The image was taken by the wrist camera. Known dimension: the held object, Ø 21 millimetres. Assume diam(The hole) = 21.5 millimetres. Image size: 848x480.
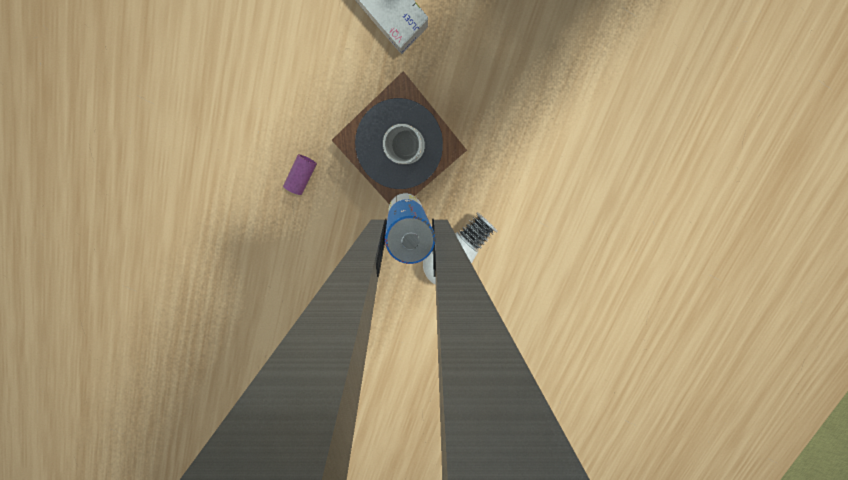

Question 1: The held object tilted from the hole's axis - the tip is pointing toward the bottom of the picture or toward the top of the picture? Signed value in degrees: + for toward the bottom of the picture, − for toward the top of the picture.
0.0

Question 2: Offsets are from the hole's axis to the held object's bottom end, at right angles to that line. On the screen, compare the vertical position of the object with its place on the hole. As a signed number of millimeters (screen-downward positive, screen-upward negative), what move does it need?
-40.0 mm

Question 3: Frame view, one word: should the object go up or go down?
up

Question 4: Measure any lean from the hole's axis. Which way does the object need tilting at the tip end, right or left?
Right
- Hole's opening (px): (402, 144)
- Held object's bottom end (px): (405, 210)
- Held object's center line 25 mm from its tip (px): (406, 218)
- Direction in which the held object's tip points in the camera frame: [-0.09, -0.25, 0.96]
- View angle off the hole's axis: 4.1 degrees

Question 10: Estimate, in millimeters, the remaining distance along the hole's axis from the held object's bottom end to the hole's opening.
Hard to tell from nearly end-on: about 5 to 27 mm. A side view would settle it.
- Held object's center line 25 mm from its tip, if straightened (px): (402, 218)
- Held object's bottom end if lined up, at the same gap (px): (400, 143)
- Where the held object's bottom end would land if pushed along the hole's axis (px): (406, 207)
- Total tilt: 5.0 degrees
